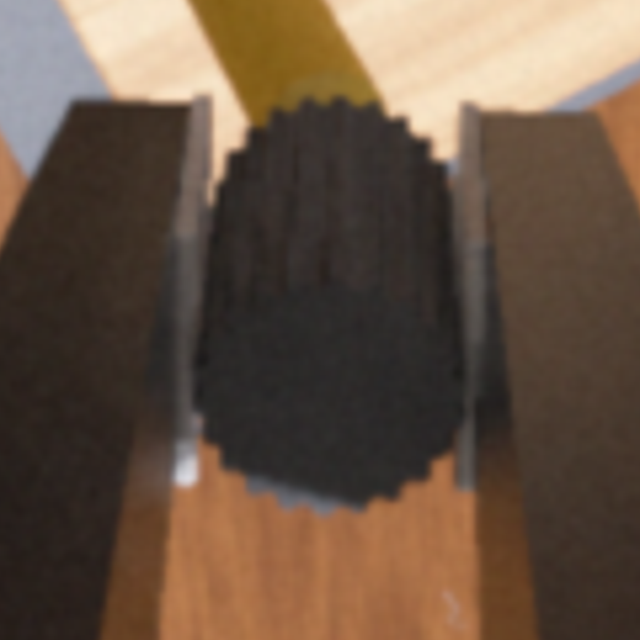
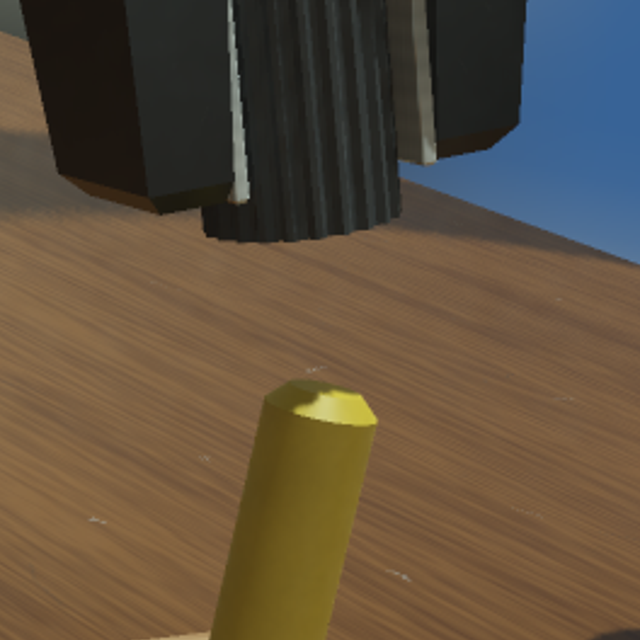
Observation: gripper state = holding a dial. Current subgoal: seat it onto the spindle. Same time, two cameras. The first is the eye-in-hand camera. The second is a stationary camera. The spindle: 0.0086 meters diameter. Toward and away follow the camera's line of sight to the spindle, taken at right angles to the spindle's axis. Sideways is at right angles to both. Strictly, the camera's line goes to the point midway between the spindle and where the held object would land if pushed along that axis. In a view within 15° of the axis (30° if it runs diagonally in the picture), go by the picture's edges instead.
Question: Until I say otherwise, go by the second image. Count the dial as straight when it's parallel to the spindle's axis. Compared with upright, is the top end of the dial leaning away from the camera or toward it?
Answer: toward
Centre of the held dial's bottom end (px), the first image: [334, 203]
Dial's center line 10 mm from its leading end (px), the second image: [290, 87]
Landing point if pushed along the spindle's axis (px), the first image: [283, 105]
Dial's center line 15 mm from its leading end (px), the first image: [331, 329]
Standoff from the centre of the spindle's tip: 11.7 mm
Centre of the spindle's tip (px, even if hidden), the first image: [331, 141]
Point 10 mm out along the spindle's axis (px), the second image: [355, 258]
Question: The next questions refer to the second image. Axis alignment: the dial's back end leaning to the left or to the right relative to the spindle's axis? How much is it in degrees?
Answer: 17° left
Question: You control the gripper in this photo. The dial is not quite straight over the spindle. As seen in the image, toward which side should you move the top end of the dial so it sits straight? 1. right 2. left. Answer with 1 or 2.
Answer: 1
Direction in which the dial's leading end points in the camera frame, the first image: [0.02, -0.34, 0.94]
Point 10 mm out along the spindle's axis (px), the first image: [377, 225]
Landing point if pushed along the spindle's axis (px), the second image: [267, 374]
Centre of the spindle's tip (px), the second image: [325, 389]
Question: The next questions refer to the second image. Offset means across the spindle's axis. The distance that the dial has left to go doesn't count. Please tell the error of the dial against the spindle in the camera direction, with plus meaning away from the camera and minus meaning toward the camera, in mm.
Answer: +1.0 mm
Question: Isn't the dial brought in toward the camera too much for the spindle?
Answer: No
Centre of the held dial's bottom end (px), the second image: [302, 221]
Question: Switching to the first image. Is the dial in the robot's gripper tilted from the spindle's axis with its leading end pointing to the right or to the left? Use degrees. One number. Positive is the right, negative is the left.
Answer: 13
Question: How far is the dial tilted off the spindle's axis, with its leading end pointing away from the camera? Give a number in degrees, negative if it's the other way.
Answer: 12
